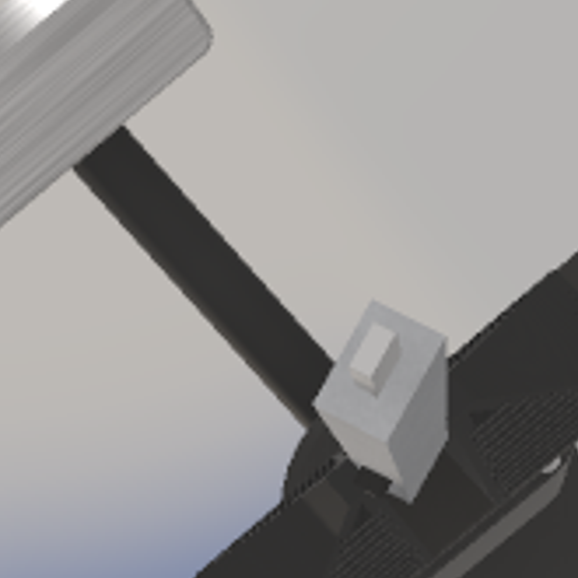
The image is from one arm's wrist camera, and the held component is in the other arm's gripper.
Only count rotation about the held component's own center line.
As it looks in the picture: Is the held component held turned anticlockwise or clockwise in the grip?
Anticlockwise

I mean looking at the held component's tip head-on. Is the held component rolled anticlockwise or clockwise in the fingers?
Anticlockwise
